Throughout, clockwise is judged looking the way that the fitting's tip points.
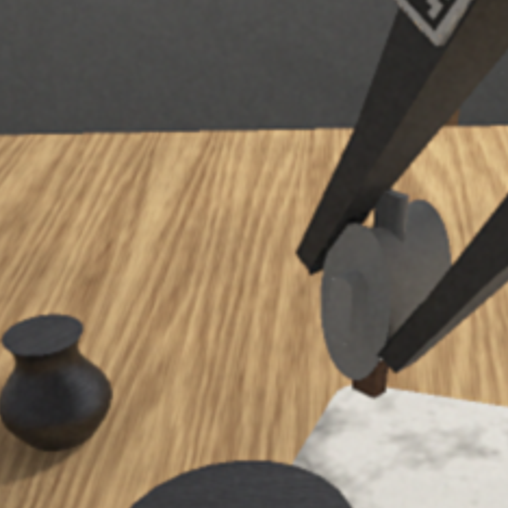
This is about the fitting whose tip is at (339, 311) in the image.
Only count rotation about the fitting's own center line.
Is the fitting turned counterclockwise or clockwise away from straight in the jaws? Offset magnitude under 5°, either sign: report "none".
clockwise
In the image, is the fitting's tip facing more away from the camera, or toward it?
toward
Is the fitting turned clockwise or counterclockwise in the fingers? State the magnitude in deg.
clockwise, 31°
